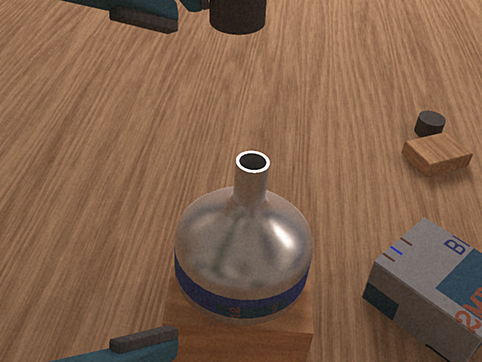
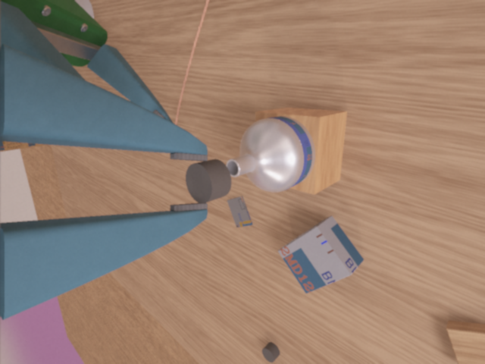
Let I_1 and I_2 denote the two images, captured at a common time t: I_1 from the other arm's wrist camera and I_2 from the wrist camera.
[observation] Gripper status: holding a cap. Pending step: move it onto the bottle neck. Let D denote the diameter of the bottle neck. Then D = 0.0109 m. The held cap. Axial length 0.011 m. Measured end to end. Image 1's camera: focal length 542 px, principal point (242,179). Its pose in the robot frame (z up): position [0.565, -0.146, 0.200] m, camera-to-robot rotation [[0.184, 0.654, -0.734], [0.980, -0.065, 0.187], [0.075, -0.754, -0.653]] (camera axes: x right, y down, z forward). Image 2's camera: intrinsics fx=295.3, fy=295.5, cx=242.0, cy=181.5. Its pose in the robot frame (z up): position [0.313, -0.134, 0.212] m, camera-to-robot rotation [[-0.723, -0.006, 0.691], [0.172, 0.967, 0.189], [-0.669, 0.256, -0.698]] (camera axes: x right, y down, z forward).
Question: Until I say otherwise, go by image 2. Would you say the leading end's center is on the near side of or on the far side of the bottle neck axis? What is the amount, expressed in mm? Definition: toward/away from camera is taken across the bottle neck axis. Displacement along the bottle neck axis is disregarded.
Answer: Near side, 26 mm

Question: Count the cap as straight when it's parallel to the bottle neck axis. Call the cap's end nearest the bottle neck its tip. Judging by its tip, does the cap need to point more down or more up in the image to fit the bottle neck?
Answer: up

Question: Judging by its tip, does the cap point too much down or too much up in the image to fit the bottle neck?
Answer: down
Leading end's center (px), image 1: (237,22)
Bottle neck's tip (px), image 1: (252,161)
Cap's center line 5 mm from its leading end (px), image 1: (237,6)
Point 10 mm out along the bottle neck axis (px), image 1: (255,135)
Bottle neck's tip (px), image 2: (232,168)
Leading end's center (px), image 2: (218,178)
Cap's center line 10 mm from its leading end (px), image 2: (200,182)
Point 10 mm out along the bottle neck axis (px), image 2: (220,172)
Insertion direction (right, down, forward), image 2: [0.67, -0.26, 0.70]
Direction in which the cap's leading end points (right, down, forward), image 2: [0.68, -0.21, 0.70]
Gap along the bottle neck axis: 34 mm
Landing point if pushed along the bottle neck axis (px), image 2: (266,161)
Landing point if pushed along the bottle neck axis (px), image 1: (230,115)

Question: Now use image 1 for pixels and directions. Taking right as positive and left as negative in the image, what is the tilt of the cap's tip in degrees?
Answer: 2°

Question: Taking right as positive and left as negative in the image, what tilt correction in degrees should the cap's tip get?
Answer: -2°
